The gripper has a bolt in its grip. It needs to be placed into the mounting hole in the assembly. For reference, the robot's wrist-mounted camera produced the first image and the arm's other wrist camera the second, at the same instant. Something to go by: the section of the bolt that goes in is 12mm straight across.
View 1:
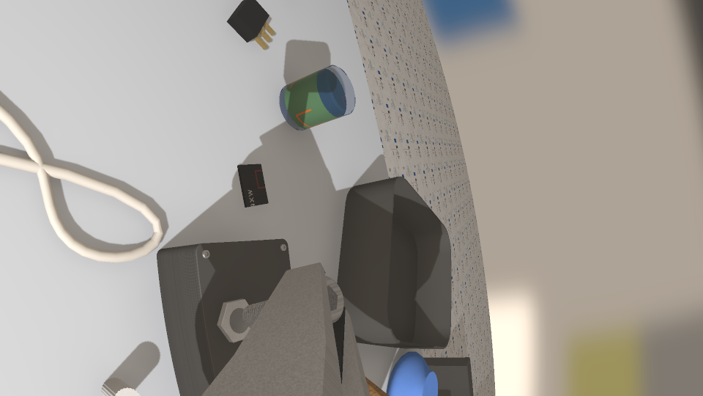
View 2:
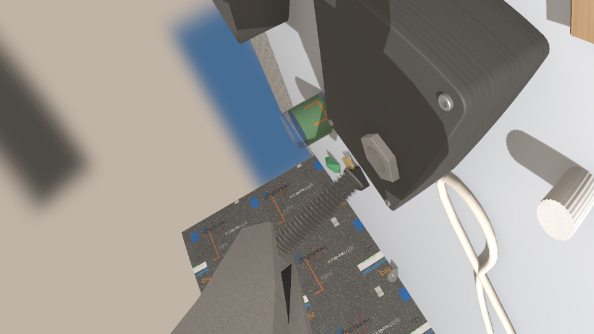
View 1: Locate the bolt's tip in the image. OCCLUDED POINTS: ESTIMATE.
(252, 316)
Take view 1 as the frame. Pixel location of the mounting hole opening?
(239, 320)
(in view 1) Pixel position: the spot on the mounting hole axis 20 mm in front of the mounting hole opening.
(266, 323)
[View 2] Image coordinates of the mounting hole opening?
(376, 159)
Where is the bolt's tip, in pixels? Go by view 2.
(354, 177)
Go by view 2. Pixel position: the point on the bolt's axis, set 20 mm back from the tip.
(320, 208)
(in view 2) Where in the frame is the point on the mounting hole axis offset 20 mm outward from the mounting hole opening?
(336, 183)
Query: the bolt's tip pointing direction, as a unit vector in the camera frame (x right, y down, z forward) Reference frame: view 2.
[0.72, -0.69, -0.07]
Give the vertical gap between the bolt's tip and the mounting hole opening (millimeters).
11.2
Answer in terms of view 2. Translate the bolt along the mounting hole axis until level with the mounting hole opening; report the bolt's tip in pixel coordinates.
(376, 163)
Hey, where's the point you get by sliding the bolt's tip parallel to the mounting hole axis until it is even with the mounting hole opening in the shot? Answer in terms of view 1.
(237, 315)
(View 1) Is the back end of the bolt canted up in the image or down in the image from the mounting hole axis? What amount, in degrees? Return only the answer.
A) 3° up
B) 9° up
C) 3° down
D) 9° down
B
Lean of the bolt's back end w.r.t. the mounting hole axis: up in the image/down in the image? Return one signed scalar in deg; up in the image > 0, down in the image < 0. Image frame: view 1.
9
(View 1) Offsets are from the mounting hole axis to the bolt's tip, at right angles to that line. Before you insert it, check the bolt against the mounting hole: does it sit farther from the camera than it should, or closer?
Closer
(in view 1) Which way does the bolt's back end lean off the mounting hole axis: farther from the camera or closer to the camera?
Closer
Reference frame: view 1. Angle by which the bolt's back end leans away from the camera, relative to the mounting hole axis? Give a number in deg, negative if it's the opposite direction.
-13
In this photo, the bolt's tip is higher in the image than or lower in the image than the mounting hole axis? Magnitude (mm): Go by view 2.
1.5 mm lower
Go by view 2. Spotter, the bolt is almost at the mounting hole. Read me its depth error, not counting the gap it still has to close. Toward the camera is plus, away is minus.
-2.8 mm
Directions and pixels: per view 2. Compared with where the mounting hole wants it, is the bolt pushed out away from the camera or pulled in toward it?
Pushed out
